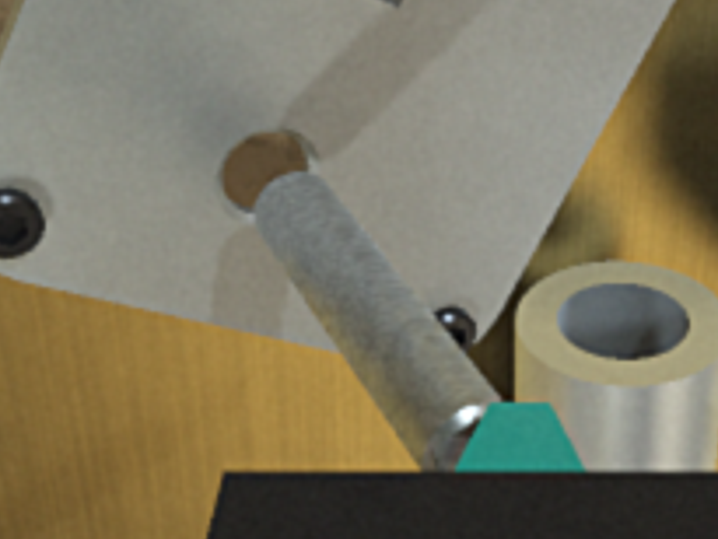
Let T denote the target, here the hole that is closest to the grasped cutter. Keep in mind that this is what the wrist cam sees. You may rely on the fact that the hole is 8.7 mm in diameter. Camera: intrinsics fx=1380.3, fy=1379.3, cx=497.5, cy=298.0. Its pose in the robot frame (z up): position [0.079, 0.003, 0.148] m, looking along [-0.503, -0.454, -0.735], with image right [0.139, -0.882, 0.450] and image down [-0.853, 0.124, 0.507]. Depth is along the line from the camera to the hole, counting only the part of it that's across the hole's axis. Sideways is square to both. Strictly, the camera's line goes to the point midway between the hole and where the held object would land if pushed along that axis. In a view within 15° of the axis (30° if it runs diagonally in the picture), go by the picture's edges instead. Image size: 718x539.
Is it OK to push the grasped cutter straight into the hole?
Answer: Yes. It's lined up and straight, so guide it straight in.

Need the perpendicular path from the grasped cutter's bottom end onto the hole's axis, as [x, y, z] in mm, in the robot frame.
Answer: [-0.3, -0.1, 0.0]

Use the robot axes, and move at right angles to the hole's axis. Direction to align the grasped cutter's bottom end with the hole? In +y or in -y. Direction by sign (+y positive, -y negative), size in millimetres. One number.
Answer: 0

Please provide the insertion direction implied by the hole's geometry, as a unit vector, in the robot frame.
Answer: [0.00, 0.00, -1.00]
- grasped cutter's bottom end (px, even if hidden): (291, 206)
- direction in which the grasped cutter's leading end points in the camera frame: [-0.45, -0.51, 0.74]
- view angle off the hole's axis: 33°
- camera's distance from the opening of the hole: 13.3 cm
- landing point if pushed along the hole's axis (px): (268, 175)
